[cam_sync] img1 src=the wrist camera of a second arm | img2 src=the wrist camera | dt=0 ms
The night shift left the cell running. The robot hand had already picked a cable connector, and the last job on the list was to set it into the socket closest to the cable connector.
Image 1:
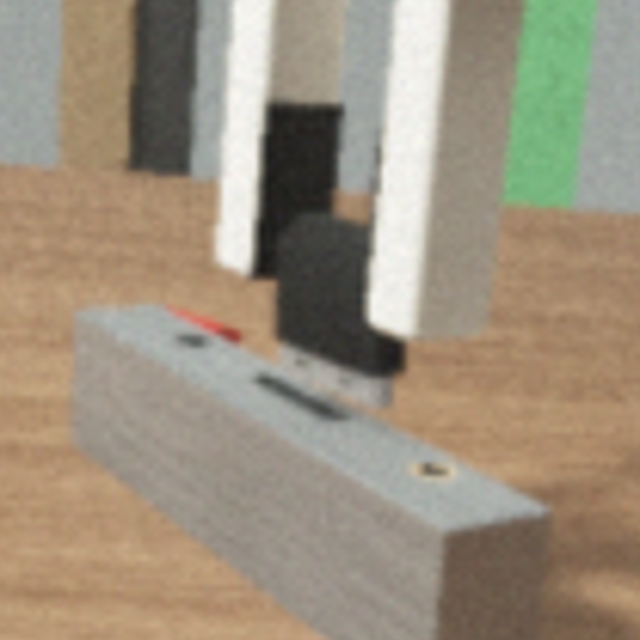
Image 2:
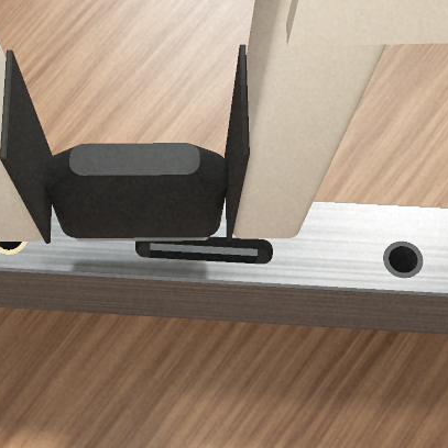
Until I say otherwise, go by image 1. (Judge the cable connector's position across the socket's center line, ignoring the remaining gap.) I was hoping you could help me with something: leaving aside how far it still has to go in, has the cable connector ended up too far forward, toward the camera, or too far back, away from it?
forward
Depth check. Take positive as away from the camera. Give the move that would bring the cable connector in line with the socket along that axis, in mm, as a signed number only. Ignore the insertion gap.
+14
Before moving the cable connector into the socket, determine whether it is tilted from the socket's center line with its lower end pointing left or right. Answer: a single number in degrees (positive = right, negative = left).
1
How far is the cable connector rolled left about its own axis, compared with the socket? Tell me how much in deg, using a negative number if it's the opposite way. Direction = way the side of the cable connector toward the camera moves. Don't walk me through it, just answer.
-4
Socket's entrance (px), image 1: (298, 397)
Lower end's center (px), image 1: (334, 386)
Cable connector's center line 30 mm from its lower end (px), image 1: (344, 242)
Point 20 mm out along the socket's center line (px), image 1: (304, 307)
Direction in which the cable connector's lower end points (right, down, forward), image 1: [-0.07, 0.97, 0.25]
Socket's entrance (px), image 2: (203, 248)
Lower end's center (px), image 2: (141, 229)
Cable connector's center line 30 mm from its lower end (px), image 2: (135, 169)
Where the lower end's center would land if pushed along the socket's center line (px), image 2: (142, 240)
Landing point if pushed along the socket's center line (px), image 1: (332, 419)
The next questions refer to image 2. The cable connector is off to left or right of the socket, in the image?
Left
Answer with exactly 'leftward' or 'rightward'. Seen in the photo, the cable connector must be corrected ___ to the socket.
rightward
